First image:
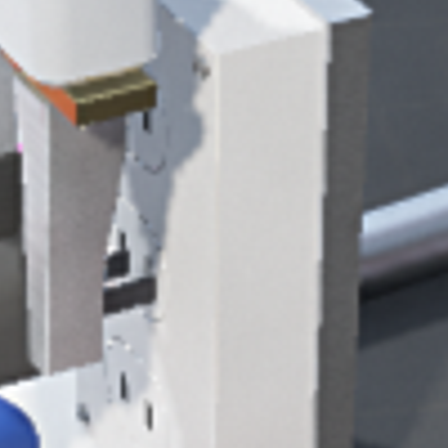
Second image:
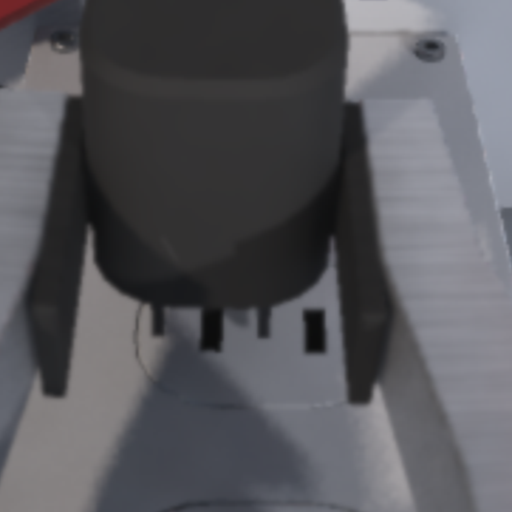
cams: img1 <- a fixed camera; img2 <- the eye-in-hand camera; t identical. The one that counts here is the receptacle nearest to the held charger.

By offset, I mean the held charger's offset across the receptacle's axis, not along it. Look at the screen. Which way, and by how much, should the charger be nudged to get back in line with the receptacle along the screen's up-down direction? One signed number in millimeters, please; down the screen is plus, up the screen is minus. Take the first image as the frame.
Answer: -3.9 mm
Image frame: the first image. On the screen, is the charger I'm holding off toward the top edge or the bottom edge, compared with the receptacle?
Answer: bottom
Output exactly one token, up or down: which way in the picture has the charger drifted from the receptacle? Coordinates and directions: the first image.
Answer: down
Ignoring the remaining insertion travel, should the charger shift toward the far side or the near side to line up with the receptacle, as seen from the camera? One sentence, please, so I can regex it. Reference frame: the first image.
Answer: It should shift toward the far side.
